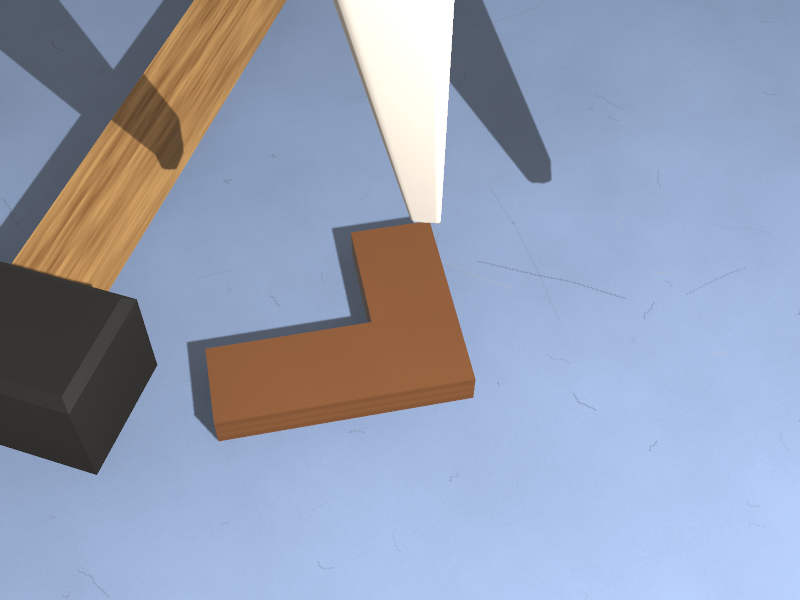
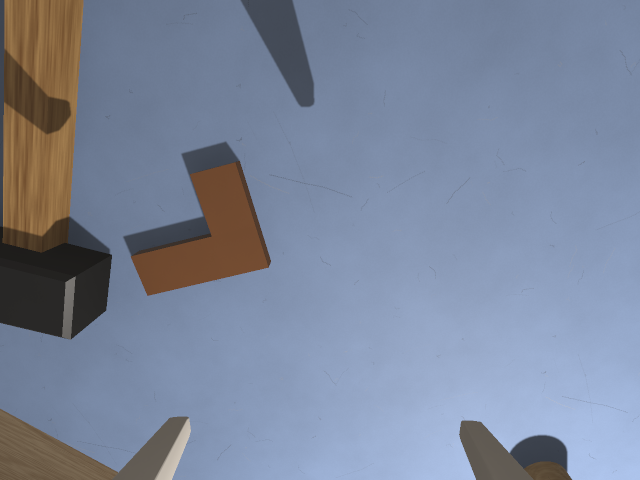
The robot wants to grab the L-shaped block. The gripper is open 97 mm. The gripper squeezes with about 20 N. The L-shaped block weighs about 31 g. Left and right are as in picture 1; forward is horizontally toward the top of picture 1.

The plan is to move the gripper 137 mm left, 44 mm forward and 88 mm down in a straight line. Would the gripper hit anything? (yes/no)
yes
